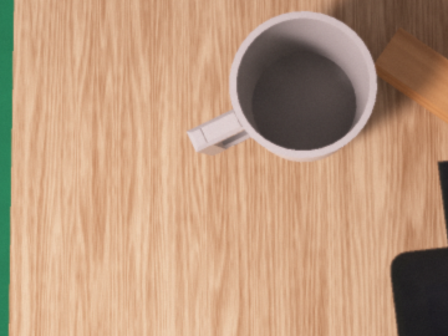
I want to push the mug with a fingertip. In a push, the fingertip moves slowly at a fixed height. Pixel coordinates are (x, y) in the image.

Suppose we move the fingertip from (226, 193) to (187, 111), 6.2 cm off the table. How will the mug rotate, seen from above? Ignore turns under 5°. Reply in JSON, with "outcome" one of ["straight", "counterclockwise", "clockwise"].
{"outcome": "clockwise"}
